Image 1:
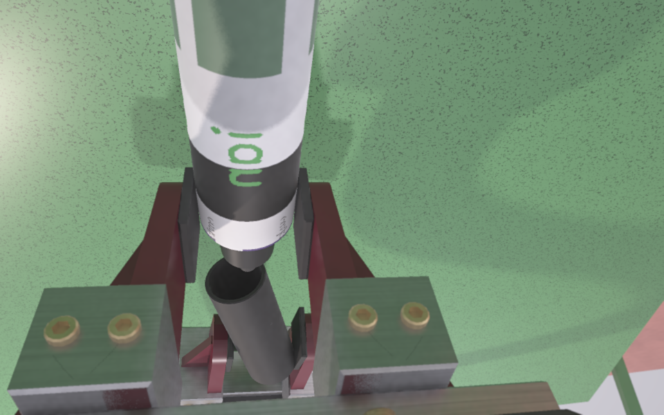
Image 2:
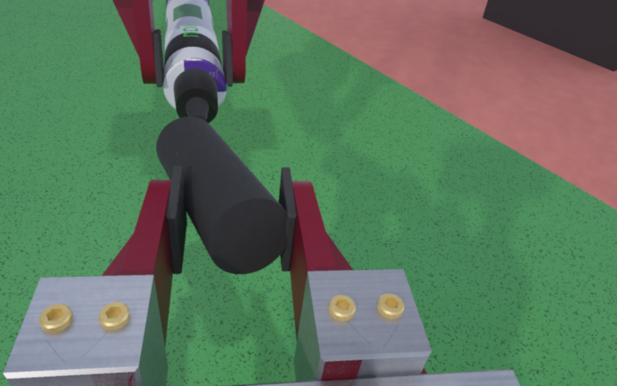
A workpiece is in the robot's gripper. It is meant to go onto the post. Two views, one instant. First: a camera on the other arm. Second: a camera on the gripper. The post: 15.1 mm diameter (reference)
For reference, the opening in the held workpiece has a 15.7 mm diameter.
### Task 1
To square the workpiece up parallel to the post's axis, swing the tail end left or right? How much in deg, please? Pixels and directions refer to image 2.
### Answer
Left, 13.1°

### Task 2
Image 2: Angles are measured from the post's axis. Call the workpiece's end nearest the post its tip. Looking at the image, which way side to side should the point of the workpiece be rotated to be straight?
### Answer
Right

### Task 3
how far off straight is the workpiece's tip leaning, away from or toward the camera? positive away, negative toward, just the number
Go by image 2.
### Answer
+8.3°

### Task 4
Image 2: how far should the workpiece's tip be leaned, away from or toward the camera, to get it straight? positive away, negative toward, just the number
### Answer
-8.3°

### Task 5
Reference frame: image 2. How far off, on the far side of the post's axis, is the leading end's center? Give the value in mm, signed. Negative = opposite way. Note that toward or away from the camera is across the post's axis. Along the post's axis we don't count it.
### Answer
2.1
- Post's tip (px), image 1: [247, 264]
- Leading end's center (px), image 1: [235, 276]
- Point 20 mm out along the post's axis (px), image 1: [247, 296]
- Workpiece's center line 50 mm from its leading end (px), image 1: [269, 356]
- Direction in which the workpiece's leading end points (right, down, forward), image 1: [-0.11, -0.68, -0.73]
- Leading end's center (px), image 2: [187, 145]
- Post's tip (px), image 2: [198, 121]
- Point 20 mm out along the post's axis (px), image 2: [201, 155]
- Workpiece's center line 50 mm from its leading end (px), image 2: [245, 229]
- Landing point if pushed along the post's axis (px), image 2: [186, 128]
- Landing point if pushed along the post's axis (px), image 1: [234, 257]
